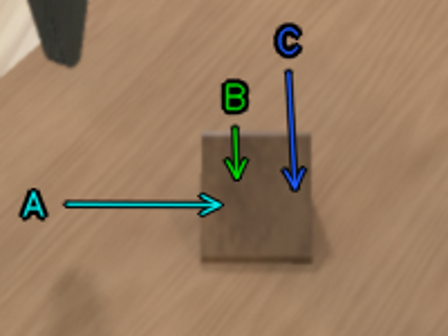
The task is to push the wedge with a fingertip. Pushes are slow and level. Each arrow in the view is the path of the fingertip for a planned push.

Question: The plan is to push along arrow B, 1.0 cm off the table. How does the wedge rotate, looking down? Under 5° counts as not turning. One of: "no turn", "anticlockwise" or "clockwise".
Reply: anticlockwise

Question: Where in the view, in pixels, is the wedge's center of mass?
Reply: [255, 195]

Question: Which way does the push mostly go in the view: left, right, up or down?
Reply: down
